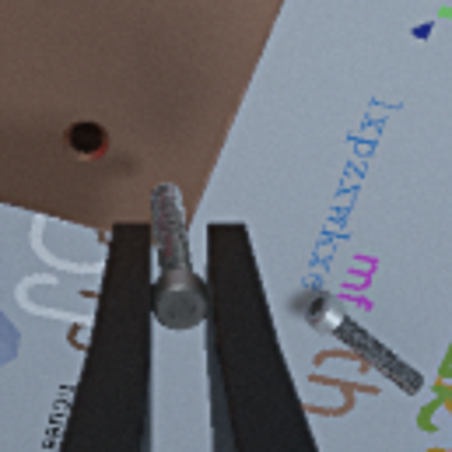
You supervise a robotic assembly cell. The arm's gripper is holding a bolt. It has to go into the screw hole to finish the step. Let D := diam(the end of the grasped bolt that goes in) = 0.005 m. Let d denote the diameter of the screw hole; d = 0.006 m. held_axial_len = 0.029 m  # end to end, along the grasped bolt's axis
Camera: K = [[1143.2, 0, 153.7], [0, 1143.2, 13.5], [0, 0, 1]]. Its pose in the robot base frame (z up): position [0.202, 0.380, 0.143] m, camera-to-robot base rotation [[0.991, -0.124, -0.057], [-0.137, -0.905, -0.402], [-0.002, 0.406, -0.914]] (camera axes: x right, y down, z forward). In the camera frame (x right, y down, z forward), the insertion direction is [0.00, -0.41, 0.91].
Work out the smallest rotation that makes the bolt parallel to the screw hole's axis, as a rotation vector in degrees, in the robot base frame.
[0, -4, 0]
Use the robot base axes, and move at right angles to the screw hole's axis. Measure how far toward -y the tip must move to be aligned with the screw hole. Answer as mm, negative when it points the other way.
-5.8
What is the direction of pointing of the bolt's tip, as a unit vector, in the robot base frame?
[-0.07, 0.00, -1.00]
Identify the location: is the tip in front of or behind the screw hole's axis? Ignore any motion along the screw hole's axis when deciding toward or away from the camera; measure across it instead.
behind
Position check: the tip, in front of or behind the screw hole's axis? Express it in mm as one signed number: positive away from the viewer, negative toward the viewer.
3.3
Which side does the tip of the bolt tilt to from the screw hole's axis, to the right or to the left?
left
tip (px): [165, 194]
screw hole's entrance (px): [85, 141]
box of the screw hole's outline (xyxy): [68, 125, 103, 156]
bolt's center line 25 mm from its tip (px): [178, 290]
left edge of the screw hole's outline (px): [67, 140]
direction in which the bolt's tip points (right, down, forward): [-0.07, -0.39, 0.92]
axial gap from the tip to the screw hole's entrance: 10.1 mm
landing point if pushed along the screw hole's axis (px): [164, 161]
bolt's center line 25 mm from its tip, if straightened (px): [166, 292]
